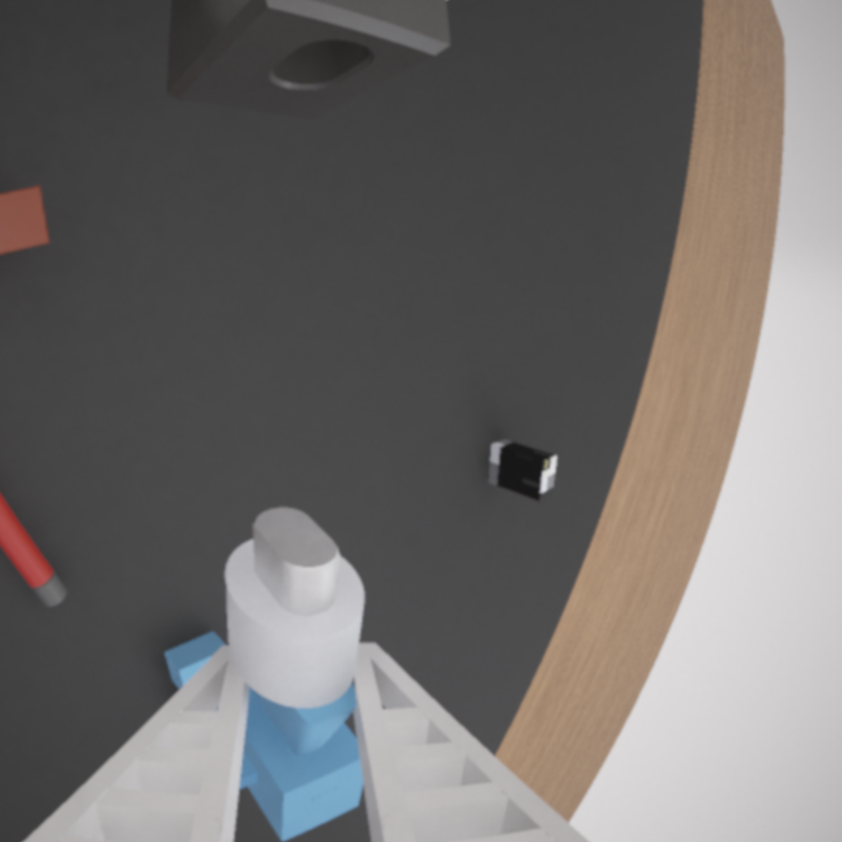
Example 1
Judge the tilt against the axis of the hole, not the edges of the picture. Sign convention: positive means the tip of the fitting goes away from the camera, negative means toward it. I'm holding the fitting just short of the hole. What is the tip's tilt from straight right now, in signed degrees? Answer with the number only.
-17

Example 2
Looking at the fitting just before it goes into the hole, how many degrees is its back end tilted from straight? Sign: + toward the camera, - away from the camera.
-17°

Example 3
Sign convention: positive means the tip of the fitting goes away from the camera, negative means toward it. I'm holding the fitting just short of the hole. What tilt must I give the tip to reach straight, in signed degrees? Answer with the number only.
17

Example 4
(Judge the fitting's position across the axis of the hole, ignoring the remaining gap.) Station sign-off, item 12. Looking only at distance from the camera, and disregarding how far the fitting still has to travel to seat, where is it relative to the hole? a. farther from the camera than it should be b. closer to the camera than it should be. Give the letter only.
b

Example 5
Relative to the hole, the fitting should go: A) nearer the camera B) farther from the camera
B

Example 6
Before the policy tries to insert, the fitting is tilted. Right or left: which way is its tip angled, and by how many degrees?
Right, 3 degrees

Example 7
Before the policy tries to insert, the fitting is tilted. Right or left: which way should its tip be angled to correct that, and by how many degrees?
Left, 3 degrees

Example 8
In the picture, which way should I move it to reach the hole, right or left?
right

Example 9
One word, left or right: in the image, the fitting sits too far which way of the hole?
left

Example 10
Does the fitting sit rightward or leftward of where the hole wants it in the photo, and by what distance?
Leftward, 4.2 mm
